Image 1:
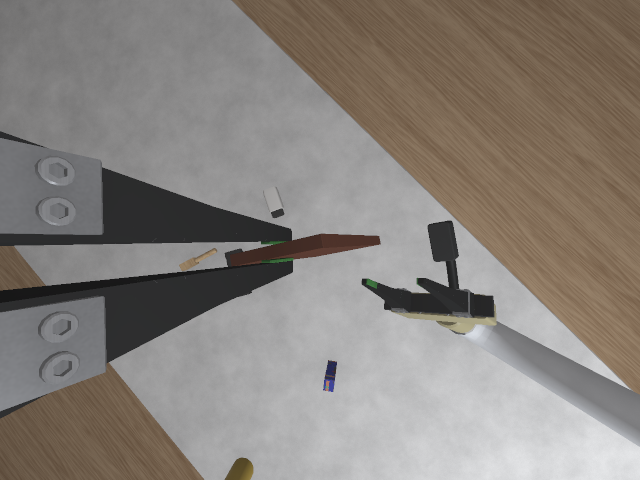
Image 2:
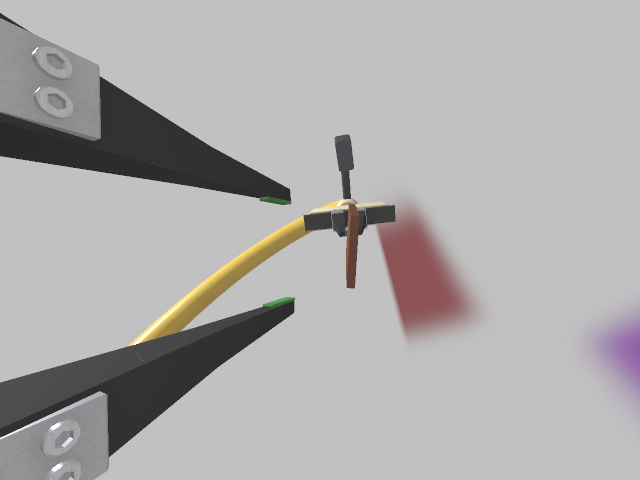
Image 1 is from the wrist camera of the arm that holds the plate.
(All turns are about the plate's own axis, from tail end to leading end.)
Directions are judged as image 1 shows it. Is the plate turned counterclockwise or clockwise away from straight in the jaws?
Counterclockwise
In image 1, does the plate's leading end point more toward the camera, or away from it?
Away
